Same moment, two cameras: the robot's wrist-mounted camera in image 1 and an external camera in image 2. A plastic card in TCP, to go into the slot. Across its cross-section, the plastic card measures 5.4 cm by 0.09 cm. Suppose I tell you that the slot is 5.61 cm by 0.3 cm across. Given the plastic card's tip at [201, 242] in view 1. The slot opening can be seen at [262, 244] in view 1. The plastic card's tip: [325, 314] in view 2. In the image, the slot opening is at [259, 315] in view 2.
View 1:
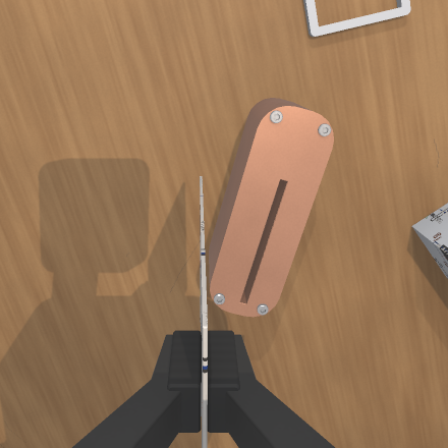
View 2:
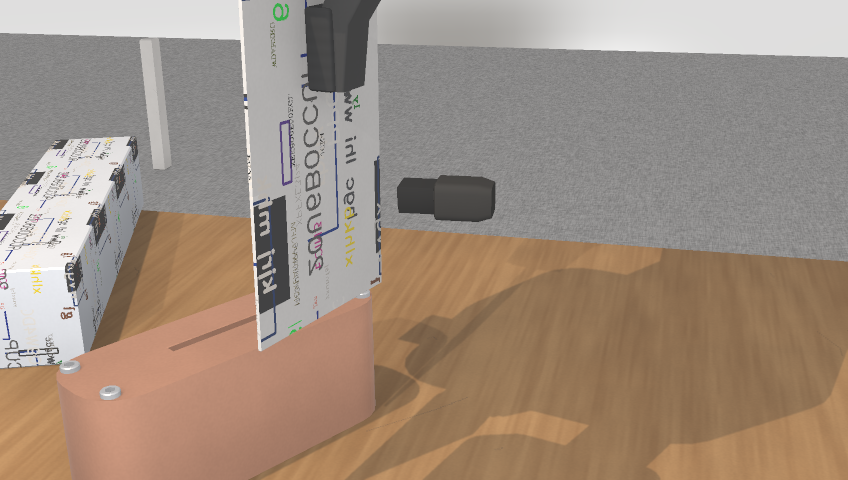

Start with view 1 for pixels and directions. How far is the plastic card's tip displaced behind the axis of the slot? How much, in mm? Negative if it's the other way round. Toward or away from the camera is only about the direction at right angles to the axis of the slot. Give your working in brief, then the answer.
View 1: tip at [201, 242], slot at [262, 244]
View 2: tip at [325, 314], slot at [259, 315]
Let g be the gap along the axis, d the offset away from view 1's camera, and s the offset to the right in view 1
s ≈ -24.1 mm
In view 1 it looks -7.7 mm out along the axis: 0.43 g + 0.89 d + 0.14 s = -7.7
In view 2 it looks -1.1 mm out along the axis: 0.91 g + 0.35 d + 0.2 s = -1.1
Solving: g = 7.3 mm, d = -8.4 mm
Answer: -8.4
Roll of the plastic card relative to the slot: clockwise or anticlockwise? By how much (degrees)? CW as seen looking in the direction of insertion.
Anticlockwise, 15°
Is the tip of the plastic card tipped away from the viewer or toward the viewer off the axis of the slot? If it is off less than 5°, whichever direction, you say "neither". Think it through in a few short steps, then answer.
If it were straight, the plastic card would be seen about 24° from end-on
It's seen about 27° from end-on
Its tail end leans 27 - 24 = 3° away from the viewer, so its tip points toward the viewer
Answer: neither
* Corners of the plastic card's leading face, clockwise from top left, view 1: [199, 179], [202, 179], [202, 299], [200, 299]
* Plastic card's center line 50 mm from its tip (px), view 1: [202, 325]
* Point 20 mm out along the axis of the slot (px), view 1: [270, 267]
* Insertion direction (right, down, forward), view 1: [0.00, -0.26, 0.97]
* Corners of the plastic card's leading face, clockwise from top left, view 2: [262, 349], [376, 283], [379, 284], [265, 349]
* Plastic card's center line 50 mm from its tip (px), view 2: [318, 120]
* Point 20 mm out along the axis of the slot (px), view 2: [254, 246]
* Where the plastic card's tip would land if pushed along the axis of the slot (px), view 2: [326, 340]
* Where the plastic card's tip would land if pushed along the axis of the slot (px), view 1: [201, 234]
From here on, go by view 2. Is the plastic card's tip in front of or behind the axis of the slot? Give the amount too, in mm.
In front, 18.8 mm
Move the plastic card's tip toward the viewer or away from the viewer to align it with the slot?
Away
